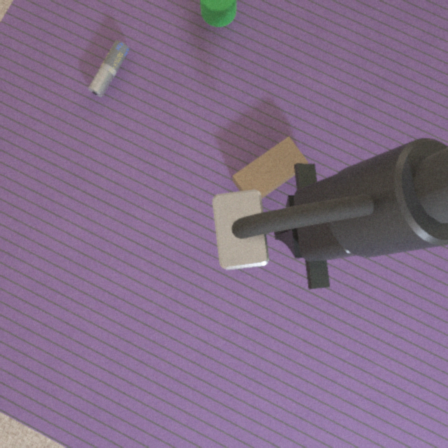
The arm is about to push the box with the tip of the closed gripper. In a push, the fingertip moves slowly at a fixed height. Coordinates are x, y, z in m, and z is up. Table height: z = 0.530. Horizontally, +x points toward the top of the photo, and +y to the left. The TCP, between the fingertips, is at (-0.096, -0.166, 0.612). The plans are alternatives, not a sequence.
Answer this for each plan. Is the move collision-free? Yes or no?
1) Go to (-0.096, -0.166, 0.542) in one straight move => Yes
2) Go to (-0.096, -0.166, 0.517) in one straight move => No
